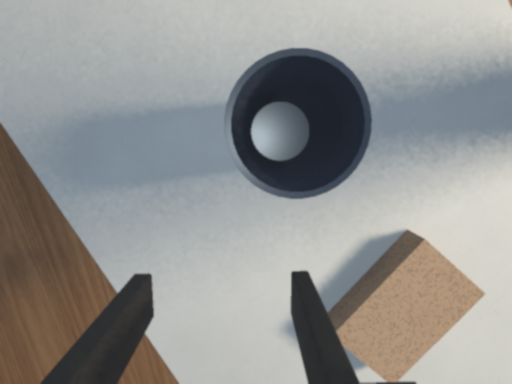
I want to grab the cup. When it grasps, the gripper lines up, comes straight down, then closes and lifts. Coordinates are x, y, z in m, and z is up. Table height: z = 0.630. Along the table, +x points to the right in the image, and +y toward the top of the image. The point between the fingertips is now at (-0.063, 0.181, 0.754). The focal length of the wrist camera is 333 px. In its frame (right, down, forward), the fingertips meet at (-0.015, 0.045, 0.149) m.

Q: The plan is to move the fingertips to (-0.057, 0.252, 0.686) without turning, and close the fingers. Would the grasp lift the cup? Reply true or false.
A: true

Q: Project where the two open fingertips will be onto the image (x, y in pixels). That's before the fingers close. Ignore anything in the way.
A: (189, 134) and (288, 133)
